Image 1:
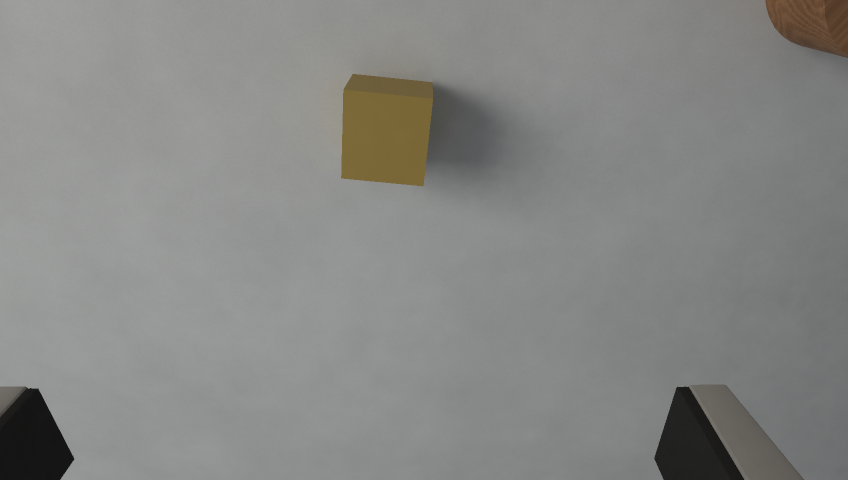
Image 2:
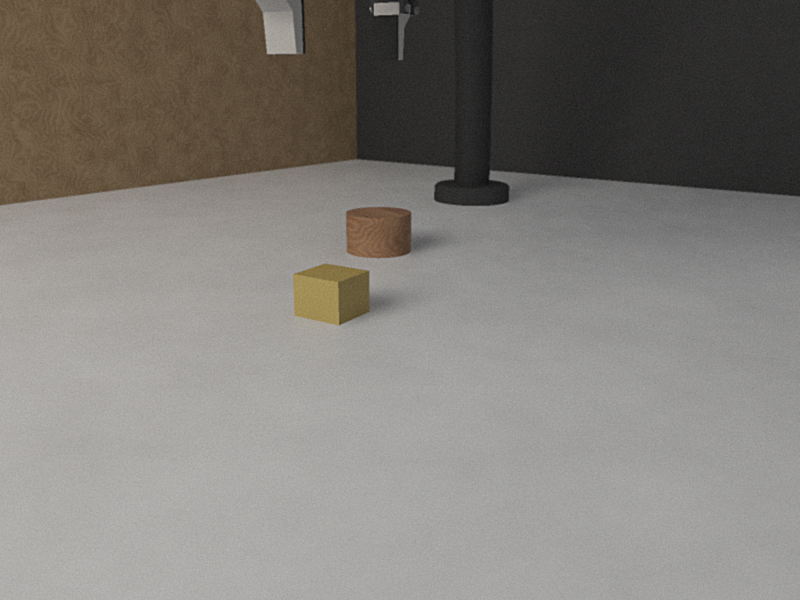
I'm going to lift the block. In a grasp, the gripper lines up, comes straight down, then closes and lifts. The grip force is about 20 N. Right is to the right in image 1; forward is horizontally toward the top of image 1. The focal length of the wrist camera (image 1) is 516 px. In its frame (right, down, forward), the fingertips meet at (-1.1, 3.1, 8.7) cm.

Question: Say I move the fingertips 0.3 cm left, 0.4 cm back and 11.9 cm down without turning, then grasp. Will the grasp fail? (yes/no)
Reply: yes

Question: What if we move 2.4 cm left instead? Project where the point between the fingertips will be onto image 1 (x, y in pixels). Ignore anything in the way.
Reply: (215, 422)

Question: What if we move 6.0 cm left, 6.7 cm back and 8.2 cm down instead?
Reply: (234, 371)
